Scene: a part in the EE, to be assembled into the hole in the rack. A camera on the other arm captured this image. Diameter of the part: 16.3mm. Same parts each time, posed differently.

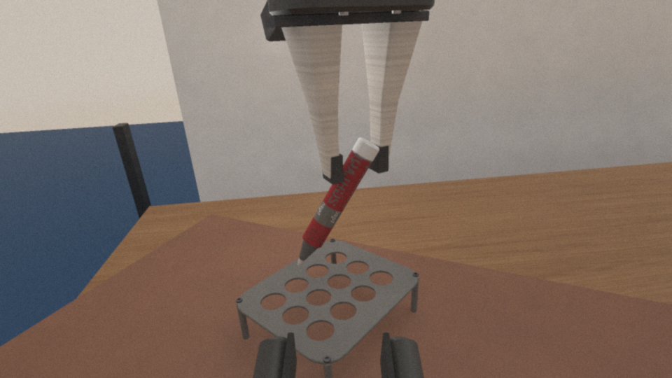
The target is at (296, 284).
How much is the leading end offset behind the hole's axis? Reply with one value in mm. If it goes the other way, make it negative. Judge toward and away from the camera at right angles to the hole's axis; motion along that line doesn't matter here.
10.9
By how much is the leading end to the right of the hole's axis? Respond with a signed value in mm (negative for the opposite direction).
3.1
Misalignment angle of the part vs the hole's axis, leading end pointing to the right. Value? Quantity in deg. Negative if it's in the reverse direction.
-32.2

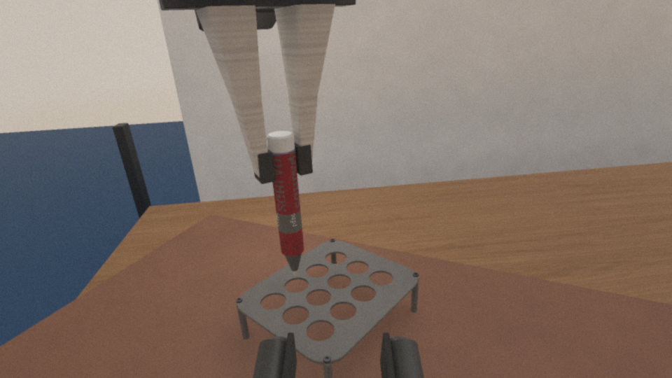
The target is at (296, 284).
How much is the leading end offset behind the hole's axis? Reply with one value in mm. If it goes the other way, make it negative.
0.0
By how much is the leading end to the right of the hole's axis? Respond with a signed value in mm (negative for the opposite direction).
0.0
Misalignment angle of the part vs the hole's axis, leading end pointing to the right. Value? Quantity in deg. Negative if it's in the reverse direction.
0.0

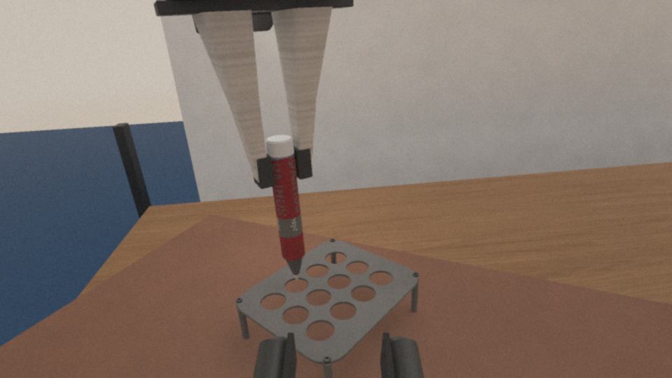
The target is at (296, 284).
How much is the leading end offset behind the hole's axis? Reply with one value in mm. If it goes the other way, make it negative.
-2.3
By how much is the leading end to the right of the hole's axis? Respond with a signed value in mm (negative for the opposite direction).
0.7
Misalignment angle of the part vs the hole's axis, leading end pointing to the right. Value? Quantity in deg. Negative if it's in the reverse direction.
0.9

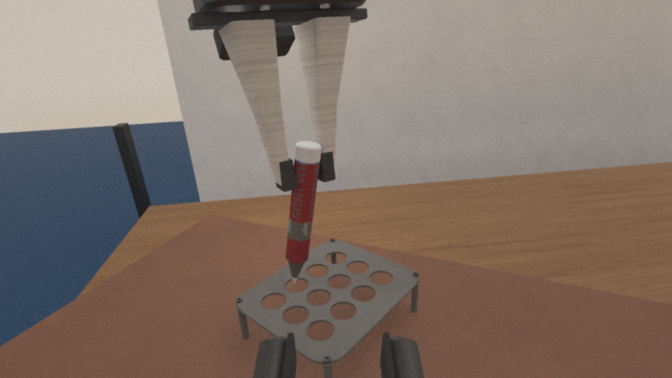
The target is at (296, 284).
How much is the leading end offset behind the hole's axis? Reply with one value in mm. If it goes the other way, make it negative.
1.2
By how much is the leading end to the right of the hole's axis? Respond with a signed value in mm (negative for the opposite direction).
-1.5
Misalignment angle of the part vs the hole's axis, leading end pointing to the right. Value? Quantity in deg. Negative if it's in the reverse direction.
-10.1

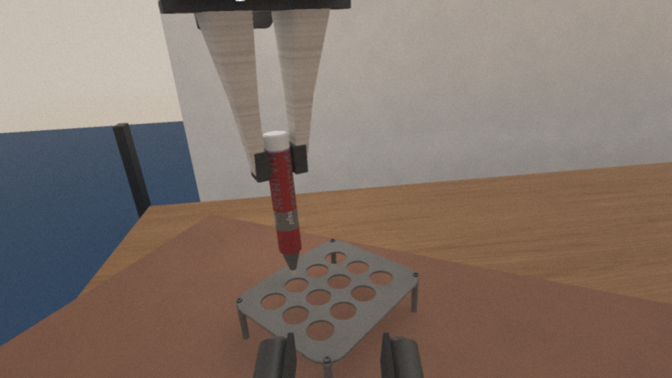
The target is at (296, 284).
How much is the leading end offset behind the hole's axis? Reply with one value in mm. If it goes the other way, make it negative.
2.6
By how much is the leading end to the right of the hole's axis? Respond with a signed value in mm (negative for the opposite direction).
-1.0
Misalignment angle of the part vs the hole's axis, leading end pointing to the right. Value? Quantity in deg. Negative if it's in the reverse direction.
1.1

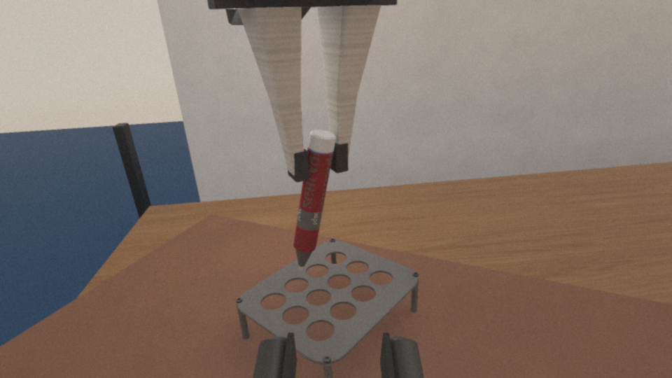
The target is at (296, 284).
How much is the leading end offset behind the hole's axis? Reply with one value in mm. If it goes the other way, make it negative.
3.6
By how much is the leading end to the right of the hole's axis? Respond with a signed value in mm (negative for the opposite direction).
4.1
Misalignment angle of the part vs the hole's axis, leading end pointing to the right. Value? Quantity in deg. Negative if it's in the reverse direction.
-12.2
